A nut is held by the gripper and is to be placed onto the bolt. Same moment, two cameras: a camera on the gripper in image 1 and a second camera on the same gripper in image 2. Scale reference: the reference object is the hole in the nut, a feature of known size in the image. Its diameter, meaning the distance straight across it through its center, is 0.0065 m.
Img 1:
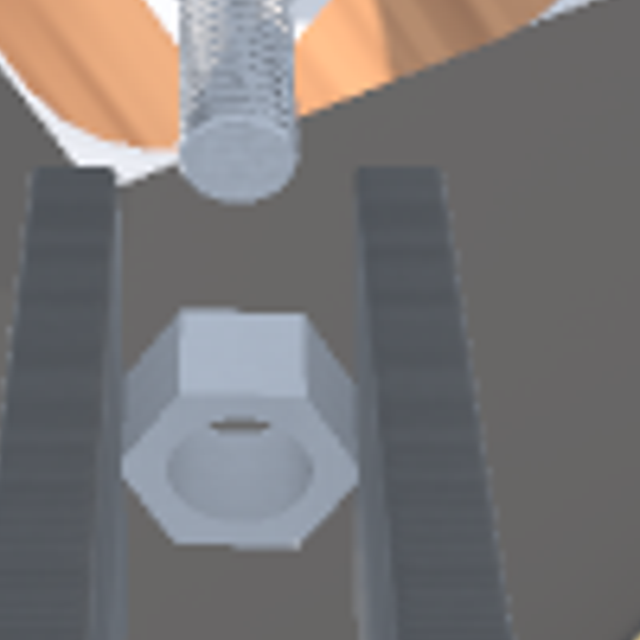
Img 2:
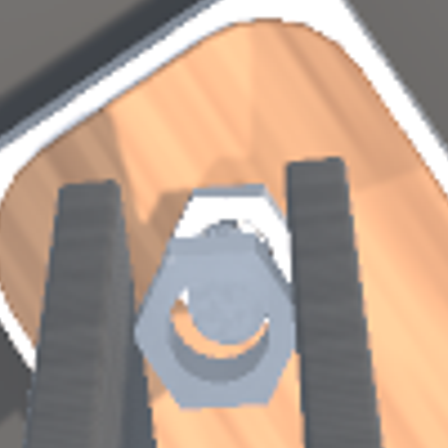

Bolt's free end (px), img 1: (237, 162)
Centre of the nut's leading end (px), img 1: (239, 382)
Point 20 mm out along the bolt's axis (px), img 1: (240, 501)
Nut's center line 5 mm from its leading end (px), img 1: (239, 469)
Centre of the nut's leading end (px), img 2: (220, 307)
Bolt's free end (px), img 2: (228, 304)
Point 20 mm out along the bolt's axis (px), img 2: (220, 388)
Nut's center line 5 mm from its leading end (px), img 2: (218, 330)
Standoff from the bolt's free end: 11.3 mm
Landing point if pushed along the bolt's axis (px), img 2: (224, 266)
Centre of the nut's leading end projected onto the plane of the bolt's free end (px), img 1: (237, 201)
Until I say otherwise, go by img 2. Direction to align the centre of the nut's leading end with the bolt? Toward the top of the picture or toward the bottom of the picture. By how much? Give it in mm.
Down, 2.7 mm
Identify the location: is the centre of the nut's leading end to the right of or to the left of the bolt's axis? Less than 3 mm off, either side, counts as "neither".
neither
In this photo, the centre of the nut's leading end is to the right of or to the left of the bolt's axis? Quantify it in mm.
Left, 0.3 mm
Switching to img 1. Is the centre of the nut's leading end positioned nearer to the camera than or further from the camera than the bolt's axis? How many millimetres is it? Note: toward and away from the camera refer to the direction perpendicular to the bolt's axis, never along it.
Further, 2.7 mm
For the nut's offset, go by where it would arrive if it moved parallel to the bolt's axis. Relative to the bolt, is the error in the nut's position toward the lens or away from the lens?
Away from the lens
